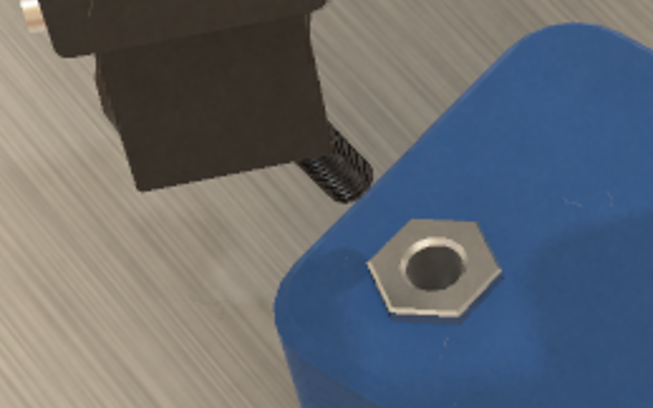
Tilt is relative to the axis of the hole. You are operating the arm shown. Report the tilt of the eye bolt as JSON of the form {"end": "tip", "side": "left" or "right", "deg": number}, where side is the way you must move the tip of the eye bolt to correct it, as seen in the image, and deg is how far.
{"end": "tip", "side": "left", "deg": 18}
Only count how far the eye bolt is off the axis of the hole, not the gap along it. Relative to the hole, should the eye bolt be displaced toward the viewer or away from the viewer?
Toward the viewer
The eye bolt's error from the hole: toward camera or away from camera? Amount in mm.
Away from camera, 4.7 mm.
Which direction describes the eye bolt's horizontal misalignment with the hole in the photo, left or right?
Left
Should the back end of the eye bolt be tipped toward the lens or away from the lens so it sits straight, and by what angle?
Away from the lens, 6°
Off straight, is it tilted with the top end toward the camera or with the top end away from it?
Top toward
